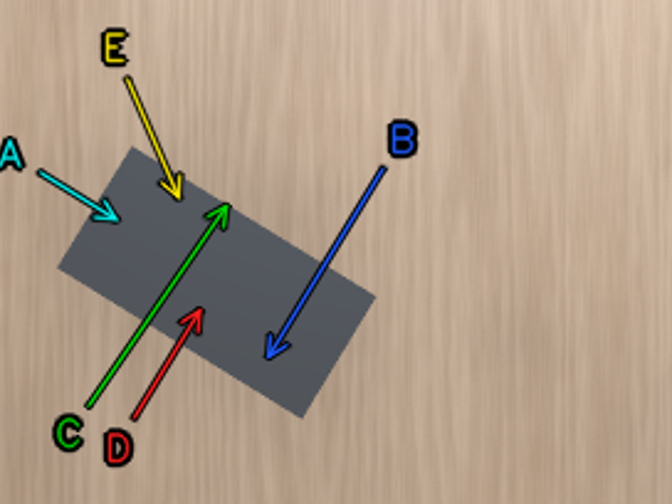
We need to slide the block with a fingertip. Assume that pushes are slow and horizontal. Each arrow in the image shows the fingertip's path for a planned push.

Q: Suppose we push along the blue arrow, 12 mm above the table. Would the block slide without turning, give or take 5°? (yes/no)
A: no
